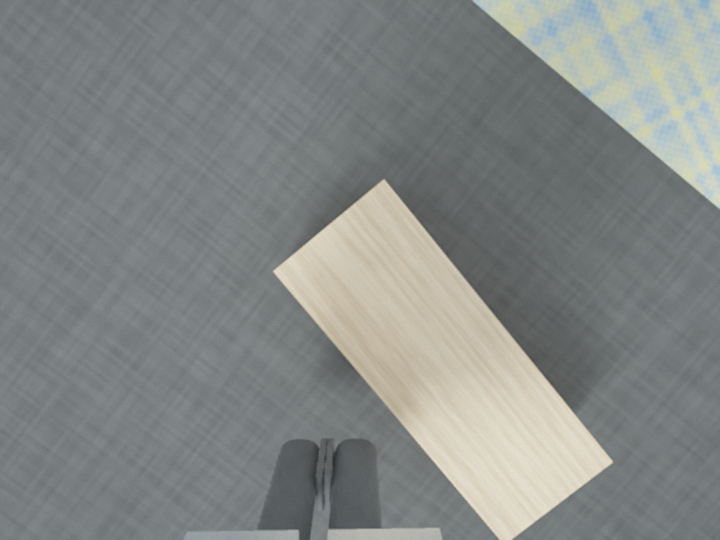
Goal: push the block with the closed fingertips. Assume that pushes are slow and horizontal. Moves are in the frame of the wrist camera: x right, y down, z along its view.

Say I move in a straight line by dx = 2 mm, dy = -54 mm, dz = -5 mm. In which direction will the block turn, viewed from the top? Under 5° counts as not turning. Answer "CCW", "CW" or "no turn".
CW

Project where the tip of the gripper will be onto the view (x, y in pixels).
(334, 272)

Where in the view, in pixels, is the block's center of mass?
(437, 354)

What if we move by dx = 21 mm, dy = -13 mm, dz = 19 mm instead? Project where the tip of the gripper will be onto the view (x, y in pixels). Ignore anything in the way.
(394, 393)

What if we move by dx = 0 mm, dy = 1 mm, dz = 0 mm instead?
(328, 457)

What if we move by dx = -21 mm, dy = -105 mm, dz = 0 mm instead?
(257, 99)

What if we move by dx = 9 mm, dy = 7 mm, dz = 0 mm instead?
(357, 475)

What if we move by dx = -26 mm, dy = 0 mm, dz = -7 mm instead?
(236, 462)
